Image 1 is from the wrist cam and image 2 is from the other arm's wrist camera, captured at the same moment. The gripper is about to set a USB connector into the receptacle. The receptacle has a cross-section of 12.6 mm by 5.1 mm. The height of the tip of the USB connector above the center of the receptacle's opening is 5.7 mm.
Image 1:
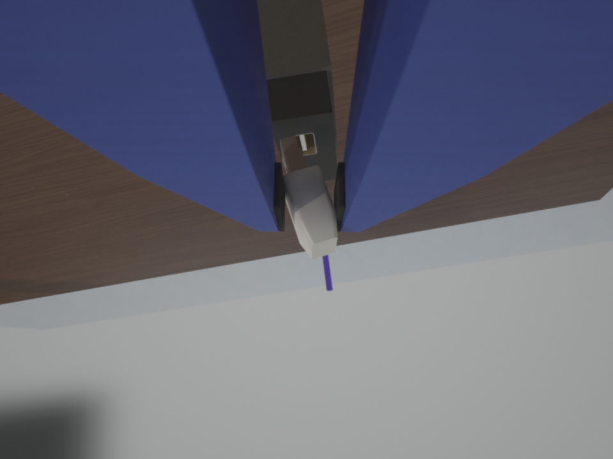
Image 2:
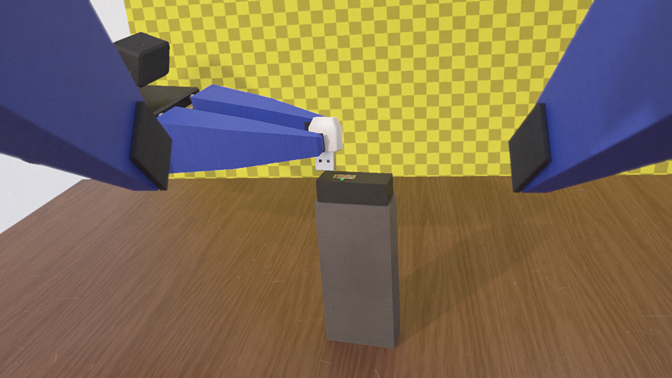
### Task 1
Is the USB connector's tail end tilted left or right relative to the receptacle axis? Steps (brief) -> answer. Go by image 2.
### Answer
Leading end at [326, 170]
30 mm back along its center line: [325, 120]
If it were straight, that would be at [322, 121]
The difference has a component of 2.8 px right
At about 1.7 px/mm, that's 2.8 / 1.7 = 1.6 mm
Its tail end leans asin(1.6 / 30) = 3° that way, so its leading end points left
Answer: right
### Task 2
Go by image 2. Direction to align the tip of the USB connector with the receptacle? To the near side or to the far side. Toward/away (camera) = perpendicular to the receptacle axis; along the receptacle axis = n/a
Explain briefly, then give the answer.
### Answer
Image 2: leading end at [326, 170], receptacle at [344, 176]
Image 1: leading end at [288, 147], receptacle at [306, 144]
Let g be the gap along the axis, d the offset away from image 2's camera, and s the offset to the right in image 2
s ≈ -10.9 mm
In image 2 it looks 4.7 mm out along the axis: 0.93 g + 0.36 d + 0.01 s = 4.7
In image 1 it looks -5.2 mm across the axis (right is positive): 0.93 d + 0.36 s = -5.2
Solving: g = 5.7 mm, d = -1.4 mm
Answer: far side
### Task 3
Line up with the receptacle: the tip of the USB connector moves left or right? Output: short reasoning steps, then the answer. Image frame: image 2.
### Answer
Leading end at [326, 170], receptacle at [344, 176]
Gap along the axis ≈ 5.7 mm
Pushed straight in, it lands at [326, 178]
Its miss has a component of 17.9 px left
Scale that way ≈ 1.64 px/mm
Offset = 17.9 / 1.64 = 10.9 mm
Answer: right
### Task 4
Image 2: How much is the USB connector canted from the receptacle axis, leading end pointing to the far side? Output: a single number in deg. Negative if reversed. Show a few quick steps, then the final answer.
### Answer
If it were straight, the USB connector would be seen about 70° from end-on
It's seen about 81° from end-on
Its tail end leans 81 - 70 = 11° to the far side, so its leading end points to the near side
Answer: -11
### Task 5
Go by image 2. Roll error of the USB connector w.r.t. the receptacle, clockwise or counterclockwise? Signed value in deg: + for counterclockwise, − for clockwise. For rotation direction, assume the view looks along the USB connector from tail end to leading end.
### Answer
-6
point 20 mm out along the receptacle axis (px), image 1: [313, 204]
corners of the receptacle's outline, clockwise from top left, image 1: [295, 135], [312, 133], [316, 153], [300, 155]
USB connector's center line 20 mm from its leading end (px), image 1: [310, 209]
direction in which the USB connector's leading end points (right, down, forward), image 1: [-0.31, -0.89, 0.33]
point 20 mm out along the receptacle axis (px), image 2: [342, 145]
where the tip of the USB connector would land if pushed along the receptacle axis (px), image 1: [286, 130]
